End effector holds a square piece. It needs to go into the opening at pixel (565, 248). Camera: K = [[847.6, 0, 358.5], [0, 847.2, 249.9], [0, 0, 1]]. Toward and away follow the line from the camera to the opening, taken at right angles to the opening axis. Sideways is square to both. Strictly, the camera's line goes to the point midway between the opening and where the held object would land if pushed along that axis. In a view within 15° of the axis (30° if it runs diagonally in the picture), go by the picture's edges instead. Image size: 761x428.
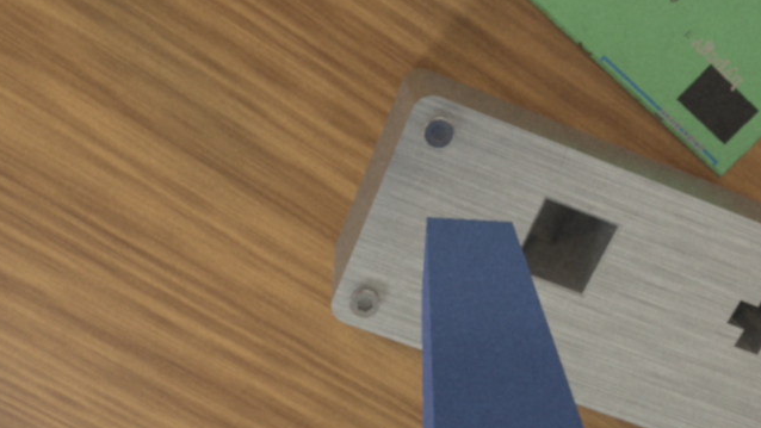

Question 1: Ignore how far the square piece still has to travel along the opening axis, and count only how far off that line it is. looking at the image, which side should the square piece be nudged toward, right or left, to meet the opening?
right
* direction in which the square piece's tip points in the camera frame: [0.06, -0.33, 0.94]
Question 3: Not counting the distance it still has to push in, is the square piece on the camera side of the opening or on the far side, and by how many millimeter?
On the camera side, 16.6 mm.
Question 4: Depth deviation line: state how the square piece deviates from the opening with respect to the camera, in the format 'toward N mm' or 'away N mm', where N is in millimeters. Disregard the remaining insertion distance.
toward 16.6 mm
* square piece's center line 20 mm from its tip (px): [474, 312]
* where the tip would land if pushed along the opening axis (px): [449, 207]
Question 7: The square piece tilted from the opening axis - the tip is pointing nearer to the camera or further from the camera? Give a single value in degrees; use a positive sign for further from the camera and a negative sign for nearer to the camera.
3
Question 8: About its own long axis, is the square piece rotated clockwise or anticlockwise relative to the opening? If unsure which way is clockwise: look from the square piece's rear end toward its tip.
anticlockwise
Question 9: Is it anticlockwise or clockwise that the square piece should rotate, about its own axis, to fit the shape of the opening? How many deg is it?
19° clockwise
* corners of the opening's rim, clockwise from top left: [547, 199], [619, 227], [583, 295], [512, 269]
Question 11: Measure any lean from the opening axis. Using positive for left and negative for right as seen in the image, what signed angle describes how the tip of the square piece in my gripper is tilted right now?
-3°
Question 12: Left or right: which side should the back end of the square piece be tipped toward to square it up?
Right
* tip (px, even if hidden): [465, 258]
